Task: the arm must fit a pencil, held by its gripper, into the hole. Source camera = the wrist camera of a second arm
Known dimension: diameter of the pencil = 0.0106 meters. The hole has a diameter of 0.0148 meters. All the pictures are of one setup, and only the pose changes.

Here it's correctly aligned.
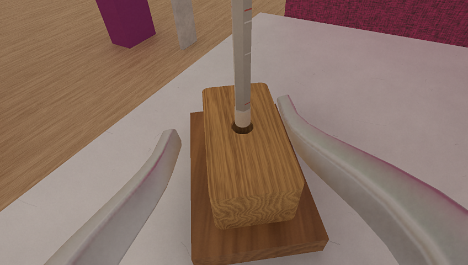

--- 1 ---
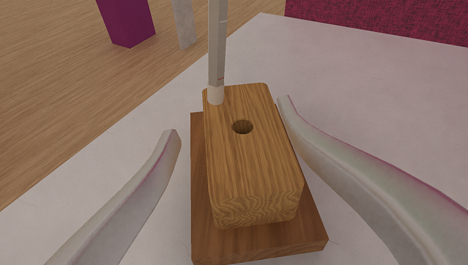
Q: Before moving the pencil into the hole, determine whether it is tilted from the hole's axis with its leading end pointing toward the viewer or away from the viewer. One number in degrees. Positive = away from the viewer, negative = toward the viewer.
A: 1
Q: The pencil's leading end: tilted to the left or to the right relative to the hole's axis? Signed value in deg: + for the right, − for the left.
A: -6
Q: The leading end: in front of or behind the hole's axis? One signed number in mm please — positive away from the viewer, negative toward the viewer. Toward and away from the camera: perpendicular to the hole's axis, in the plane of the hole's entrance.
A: 5
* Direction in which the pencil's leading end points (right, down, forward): [-0.07, 0.70, 0.72]

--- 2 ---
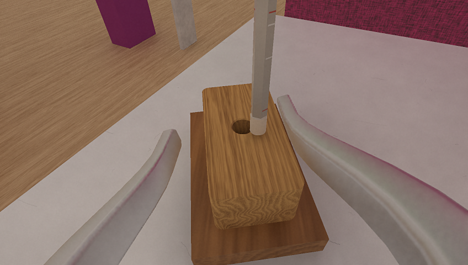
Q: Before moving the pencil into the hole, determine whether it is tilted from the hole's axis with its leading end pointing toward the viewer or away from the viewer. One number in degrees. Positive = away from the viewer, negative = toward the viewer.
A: -3
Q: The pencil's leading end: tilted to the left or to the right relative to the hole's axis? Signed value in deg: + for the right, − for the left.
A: -1
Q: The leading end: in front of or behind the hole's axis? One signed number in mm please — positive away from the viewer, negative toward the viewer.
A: -8
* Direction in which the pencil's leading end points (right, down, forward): [0.02, 0.74, 0.67]
